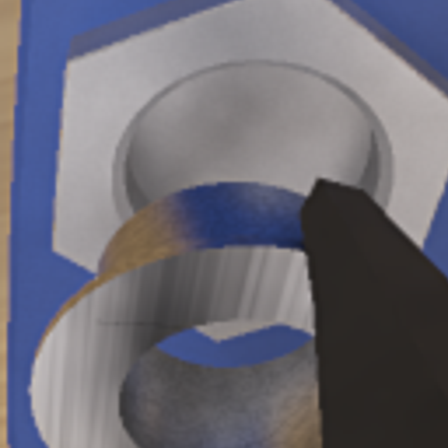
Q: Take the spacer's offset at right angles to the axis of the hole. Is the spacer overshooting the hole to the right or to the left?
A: left

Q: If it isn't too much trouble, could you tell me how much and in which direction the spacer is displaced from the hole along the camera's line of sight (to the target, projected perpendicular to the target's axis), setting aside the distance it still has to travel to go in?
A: 2.2 mm away from the camera

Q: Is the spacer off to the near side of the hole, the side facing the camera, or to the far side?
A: far

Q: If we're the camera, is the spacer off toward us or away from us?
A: away from us
